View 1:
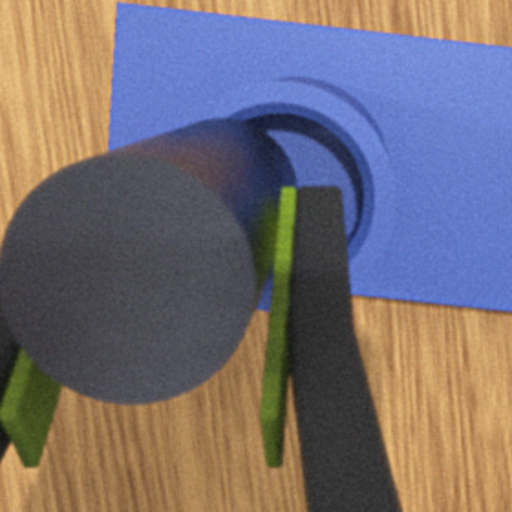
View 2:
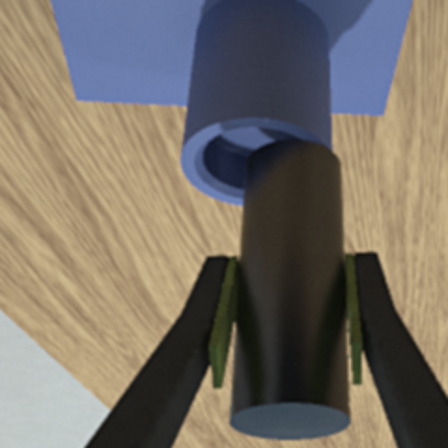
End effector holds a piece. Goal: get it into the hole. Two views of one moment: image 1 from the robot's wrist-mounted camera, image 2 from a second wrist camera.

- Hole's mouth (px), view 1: (279, 199)
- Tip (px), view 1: (223, 193)
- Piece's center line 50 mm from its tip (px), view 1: (167, 245)
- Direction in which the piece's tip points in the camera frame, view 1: [-0.01, -0.18, 0.98]
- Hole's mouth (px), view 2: (257, 166)
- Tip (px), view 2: (293, 168)
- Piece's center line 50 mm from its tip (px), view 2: (291, 334)
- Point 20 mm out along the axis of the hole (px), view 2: (254, 226)
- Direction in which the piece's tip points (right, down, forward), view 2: [-0.02, -0.80, 0.60]
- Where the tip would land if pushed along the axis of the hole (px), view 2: (293, 167)
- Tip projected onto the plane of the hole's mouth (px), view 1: (223, 193)

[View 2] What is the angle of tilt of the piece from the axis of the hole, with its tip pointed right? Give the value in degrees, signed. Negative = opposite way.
0

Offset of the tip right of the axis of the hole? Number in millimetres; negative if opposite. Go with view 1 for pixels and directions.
-10.3

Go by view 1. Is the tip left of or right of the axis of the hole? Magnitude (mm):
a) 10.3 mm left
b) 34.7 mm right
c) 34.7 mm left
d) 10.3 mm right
a
